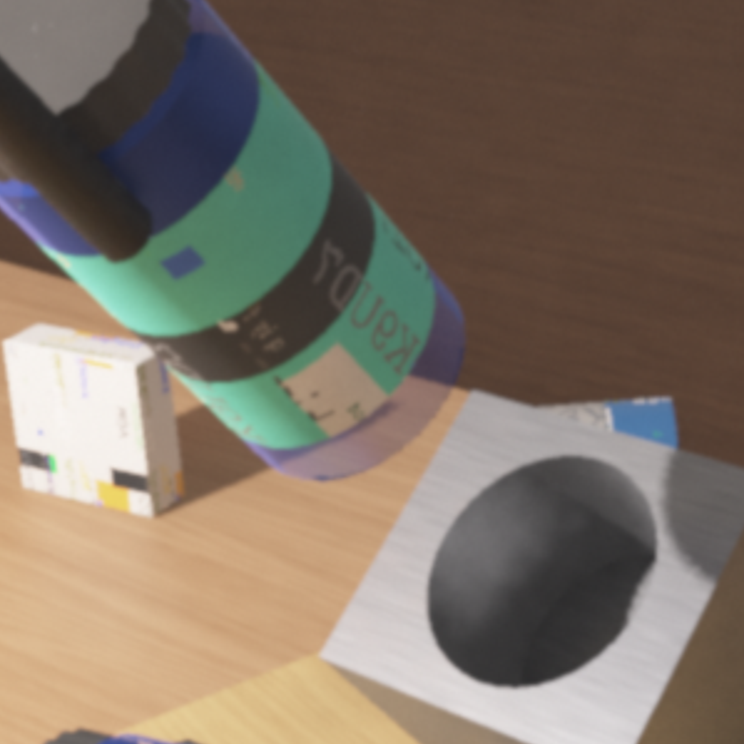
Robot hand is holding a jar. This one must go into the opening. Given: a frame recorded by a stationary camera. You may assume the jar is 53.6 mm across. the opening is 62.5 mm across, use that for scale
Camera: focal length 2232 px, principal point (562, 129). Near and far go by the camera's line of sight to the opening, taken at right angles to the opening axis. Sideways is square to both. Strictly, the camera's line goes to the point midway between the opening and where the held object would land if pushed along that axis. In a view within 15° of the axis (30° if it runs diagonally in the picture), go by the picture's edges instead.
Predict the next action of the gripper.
It's lined up and straight, so guide it straight in.
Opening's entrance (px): (539, 568)
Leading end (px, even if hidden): (359, 376)
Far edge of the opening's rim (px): (473, 497)
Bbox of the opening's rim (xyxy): [426, 456, 656, 688]
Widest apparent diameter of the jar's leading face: 230 px
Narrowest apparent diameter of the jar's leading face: 159 px
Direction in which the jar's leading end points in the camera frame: [0.43, 0.60, 0.68]
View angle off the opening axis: 39°
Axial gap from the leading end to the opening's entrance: 87.7 mm
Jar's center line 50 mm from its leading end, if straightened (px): (238, 247)
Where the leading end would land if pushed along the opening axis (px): (535, 564)
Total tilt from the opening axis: 0°
